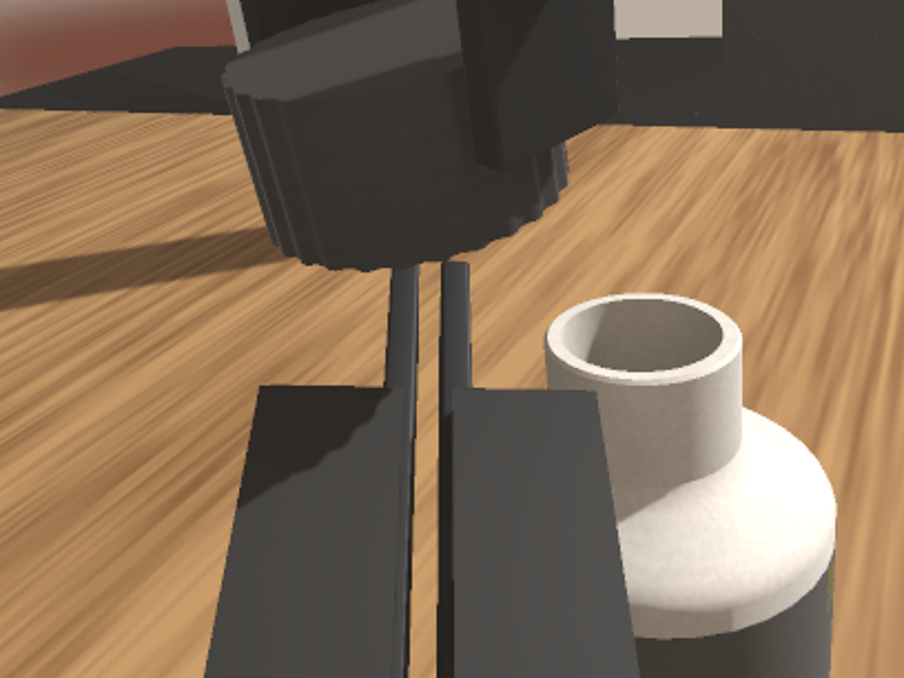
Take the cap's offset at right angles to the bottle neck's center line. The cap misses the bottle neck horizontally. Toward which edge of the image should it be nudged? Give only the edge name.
right

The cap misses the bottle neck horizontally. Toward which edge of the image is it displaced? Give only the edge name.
left

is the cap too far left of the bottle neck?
yes

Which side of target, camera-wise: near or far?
Near.

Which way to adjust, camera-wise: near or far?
Far.

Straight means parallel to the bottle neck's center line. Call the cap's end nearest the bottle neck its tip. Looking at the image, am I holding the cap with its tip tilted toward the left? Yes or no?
No

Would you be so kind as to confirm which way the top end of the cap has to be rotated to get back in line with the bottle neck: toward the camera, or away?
Away

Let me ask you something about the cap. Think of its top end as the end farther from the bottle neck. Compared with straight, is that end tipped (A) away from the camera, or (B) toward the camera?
B

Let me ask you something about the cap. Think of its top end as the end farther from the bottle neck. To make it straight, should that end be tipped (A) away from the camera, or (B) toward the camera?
A
